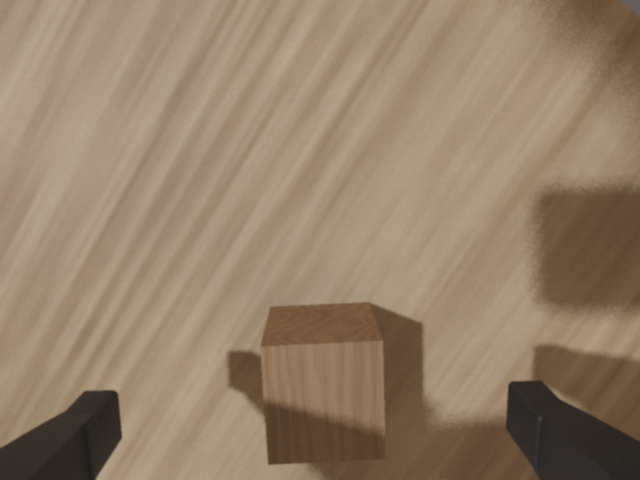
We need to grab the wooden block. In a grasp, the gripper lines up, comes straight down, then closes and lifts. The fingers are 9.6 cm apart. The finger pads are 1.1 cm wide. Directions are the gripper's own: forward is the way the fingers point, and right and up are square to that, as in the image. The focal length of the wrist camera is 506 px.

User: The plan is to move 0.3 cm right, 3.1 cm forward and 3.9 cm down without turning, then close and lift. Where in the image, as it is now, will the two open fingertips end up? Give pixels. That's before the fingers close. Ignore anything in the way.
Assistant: [177, 475] and [473, 468]

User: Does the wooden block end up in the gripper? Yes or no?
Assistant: No
